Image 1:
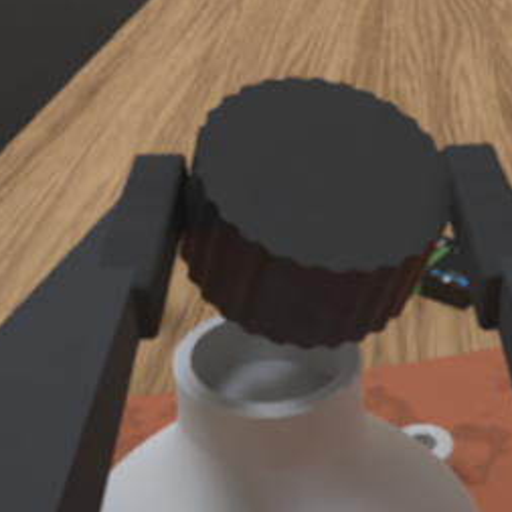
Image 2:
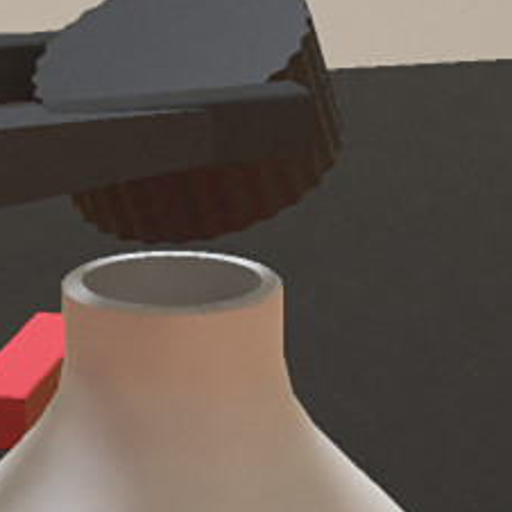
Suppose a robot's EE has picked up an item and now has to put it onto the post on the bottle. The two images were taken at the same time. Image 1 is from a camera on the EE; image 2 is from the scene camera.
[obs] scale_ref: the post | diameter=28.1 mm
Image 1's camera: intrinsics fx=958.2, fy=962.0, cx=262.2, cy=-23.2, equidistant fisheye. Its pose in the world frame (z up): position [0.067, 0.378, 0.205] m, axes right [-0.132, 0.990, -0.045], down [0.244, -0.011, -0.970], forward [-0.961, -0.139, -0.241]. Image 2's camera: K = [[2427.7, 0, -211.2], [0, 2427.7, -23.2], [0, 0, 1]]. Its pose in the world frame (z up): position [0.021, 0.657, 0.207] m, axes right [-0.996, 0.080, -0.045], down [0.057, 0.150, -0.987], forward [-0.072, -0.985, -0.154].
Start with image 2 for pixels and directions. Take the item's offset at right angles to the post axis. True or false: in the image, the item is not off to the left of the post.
True
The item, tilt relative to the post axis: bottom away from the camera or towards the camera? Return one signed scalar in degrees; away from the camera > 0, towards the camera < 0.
20
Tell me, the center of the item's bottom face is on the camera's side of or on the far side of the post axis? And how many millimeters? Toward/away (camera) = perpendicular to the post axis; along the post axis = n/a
3.9 mm to the camera's side
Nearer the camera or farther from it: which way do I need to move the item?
Farther from it.
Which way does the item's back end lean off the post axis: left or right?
left
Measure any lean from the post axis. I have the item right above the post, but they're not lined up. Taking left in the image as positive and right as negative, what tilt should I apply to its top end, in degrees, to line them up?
-14°
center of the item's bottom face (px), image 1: [299, 246]
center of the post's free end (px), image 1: [267, 354]
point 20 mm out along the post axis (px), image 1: [261, 239]
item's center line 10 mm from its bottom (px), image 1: [315, 201]
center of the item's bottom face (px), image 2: [205, 159]
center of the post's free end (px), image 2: [171, 279]
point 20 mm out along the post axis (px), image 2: [168, 127]
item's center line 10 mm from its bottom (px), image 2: [184, 94]
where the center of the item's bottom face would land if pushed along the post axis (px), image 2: [208, 288]
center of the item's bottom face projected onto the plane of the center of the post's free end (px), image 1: [302, 342]
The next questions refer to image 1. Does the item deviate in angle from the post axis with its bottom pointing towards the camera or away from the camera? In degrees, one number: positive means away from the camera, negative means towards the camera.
21
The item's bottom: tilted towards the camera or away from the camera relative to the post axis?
away
